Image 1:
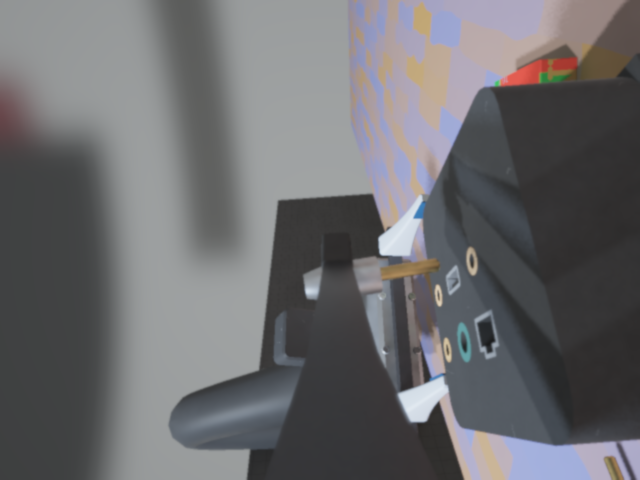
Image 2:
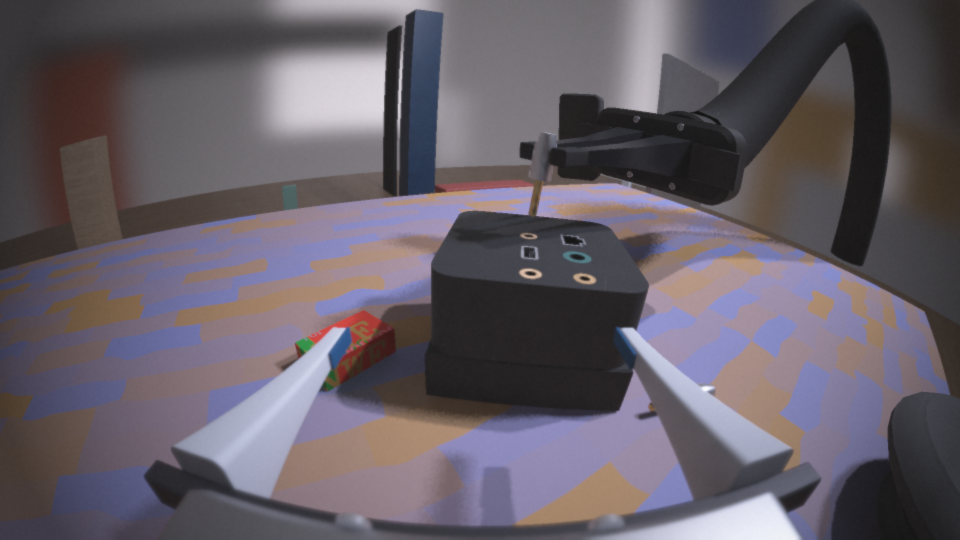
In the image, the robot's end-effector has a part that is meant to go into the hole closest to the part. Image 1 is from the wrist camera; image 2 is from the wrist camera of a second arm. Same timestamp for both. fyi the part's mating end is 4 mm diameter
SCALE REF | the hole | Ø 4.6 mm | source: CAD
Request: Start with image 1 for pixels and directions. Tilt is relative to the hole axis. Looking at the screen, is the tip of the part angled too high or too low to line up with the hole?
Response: Too high

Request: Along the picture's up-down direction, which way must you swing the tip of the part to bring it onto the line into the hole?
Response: Downward
